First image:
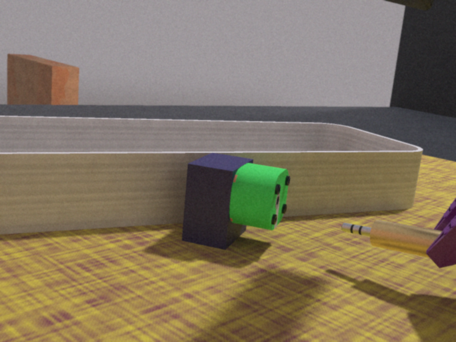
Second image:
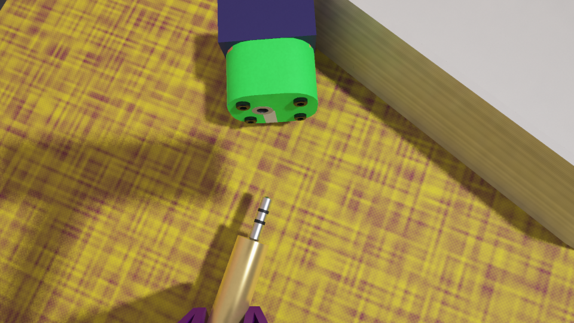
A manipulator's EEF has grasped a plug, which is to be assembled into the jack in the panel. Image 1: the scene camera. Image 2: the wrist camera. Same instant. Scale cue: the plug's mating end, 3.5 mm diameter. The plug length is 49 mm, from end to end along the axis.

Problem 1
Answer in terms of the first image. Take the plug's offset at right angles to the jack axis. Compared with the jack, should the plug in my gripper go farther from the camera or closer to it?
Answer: It should go closer to the camera.
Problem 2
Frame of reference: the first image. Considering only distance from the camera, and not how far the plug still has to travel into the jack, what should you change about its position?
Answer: Move it closer to the camera
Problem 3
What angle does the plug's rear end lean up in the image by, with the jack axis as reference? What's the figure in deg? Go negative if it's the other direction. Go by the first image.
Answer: 0.2
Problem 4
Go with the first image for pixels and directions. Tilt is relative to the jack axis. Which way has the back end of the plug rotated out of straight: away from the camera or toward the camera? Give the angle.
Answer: Toward the camera, 21.5°
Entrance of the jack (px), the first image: (277, 200)
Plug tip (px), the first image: (342, 226)
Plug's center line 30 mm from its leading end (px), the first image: (417, 240)
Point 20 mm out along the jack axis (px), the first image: (326, 209)
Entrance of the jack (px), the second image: (262, 110)
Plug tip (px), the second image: (268, 197)
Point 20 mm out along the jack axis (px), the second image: (265, 172)
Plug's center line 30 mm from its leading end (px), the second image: (235, 293)
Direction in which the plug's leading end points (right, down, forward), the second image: [0.30, -0.92, 0.25]
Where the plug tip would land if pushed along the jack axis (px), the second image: (264, 116)
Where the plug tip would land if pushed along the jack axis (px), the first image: (276, 214)
